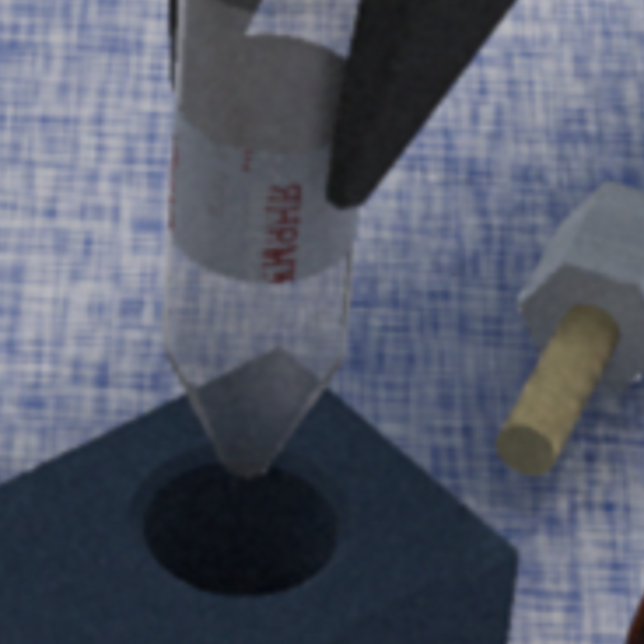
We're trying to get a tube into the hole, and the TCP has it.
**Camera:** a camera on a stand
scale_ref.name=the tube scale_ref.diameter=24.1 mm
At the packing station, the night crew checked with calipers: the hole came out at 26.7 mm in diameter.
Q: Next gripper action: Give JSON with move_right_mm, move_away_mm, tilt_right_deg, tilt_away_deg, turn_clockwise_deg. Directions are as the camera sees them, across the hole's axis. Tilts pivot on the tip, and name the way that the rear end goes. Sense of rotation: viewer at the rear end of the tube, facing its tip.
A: {"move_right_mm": 0.0, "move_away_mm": 0.0, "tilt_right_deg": 0, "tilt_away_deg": 0, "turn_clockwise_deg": 0}
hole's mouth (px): (241, 518)
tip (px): (246, 461)
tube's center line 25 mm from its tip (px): (255, 321)
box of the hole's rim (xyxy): [143, 451, 339, 587]
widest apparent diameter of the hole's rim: 196 px
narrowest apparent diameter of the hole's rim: 135 px
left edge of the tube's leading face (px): (223, 460)
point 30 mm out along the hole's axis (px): (254, 352)
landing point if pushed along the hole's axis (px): (241, 518)
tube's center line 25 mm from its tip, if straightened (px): (256, 320)
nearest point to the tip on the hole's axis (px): (246, 461)
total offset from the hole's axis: 0.000 m
